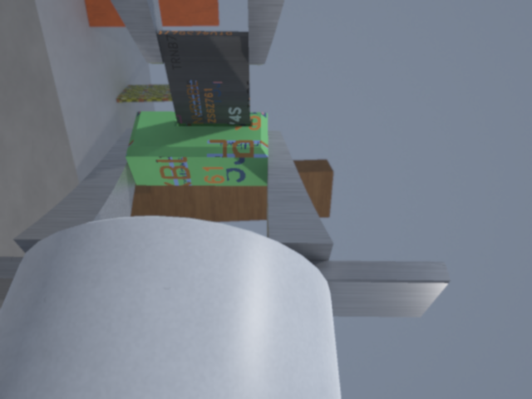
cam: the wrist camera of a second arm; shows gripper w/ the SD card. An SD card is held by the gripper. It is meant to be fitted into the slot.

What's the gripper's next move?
It's lined up and straight, so slide it straight in.

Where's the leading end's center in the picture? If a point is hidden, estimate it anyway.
[214, 121]

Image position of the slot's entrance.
[213, 122]

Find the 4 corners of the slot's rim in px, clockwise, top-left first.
[177, 119], [250, 120], [250, 125], [176, 124]

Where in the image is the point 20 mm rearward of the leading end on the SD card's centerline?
[208, 70]

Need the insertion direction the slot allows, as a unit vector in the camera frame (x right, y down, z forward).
[-0.02, 0.59, 0.81]

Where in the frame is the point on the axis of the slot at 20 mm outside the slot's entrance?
[207, 71]

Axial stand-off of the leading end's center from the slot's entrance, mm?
0.2 mm

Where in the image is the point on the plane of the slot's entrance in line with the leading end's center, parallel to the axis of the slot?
[214, 122]
